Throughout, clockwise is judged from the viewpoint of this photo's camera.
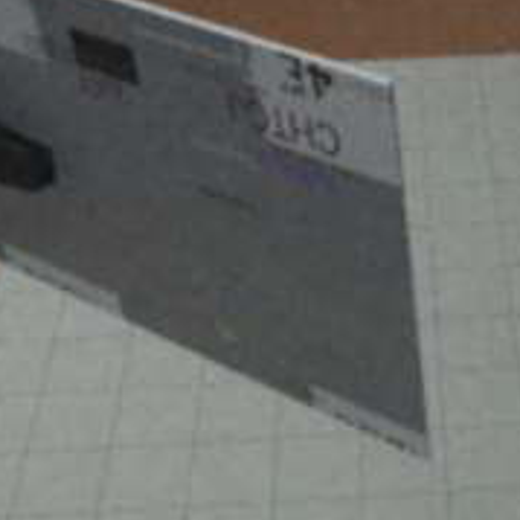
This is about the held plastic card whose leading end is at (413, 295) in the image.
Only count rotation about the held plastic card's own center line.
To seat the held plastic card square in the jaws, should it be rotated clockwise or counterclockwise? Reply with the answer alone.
clockwise
